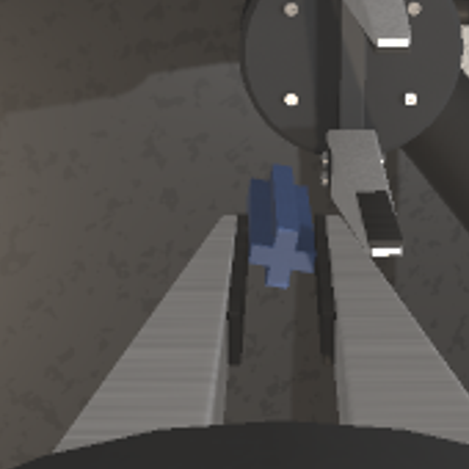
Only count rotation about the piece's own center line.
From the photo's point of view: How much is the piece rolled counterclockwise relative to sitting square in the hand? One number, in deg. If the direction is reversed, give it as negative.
-11

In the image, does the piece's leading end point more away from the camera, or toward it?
away
